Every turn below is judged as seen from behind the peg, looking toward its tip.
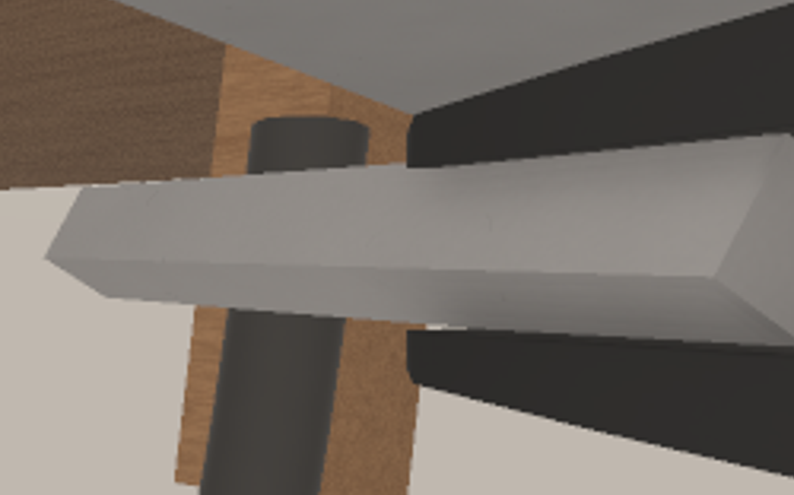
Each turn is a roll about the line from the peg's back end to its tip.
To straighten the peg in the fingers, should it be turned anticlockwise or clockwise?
anticlockwise
